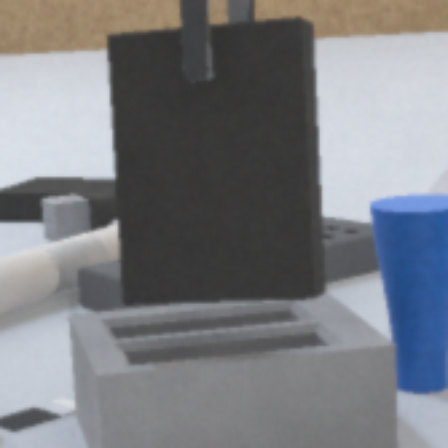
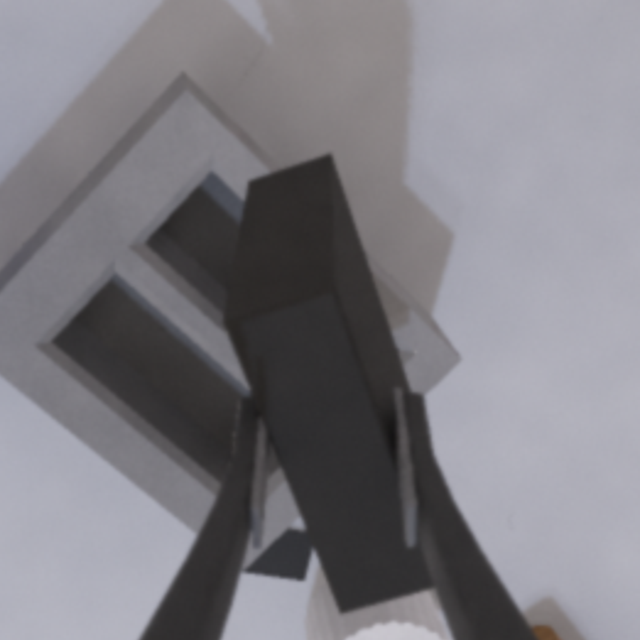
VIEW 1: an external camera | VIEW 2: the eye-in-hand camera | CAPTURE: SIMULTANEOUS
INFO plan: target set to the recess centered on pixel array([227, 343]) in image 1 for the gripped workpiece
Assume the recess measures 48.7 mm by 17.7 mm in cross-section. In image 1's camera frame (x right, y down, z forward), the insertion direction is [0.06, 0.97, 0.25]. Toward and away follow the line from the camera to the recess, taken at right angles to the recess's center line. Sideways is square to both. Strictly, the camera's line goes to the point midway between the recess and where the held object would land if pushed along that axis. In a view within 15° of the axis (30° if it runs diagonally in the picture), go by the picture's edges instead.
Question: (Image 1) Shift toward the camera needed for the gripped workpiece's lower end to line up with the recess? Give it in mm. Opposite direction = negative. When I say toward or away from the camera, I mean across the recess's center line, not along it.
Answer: -10.3
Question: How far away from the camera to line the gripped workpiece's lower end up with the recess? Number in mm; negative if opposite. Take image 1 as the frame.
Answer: +10.3
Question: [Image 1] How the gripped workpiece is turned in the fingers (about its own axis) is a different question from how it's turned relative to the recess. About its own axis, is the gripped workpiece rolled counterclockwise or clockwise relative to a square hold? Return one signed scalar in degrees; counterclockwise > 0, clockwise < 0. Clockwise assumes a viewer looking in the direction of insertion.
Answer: +18
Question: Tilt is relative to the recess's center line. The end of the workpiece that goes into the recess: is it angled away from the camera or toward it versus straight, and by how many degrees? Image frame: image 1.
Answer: Toward the camera, 9°
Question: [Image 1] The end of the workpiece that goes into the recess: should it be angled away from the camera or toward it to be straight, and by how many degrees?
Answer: Away from the camera, 9°
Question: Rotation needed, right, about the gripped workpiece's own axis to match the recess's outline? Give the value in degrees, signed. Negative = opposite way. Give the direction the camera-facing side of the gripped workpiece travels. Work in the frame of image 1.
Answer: +26
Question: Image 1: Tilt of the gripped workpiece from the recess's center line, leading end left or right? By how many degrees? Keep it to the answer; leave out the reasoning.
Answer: 0 deg
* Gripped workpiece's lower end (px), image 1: x=224, y=299
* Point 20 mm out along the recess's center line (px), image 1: x=223, y=262
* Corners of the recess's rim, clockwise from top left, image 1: x=122, y=344, x=315, y=325, x=334, y=342, x=133, y=363
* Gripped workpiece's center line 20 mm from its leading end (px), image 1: x=219, y=213
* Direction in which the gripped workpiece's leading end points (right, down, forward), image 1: [0.06, 0.99, 0.10]
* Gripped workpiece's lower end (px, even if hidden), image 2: x=333, y=289
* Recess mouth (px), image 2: x=276, y=301
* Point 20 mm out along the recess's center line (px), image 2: x=287, y=334
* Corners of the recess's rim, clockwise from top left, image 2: x=212, y=172, x=401, y=353, x=335, y=418, x=143, y=245
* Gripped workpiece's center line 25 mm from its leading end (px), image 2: x=335, y=347
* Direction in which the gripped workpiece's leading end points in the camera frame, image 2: [0.00, -0.47, 0.88]
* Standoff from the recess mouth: 13.4 mm
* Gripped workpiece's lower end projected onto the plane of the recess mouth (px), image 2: x=323, y=270
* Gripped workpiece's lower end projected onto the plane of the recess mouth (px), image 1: x=227, y=354
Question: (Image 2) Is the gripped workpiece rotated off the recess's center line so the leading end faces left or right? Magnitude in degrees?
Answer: Right, 8 deg
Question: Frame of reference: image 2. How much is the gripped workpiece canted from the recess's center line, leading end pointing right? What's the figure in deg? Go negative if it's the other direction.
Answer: +8
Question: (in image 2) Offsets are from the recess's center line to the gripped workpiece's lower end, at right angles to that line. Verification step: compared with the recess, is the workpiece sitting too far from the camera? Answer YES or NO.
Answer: NO
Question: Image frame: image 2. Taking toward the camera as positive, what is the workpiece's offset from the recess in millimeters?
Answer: 2.0 mm
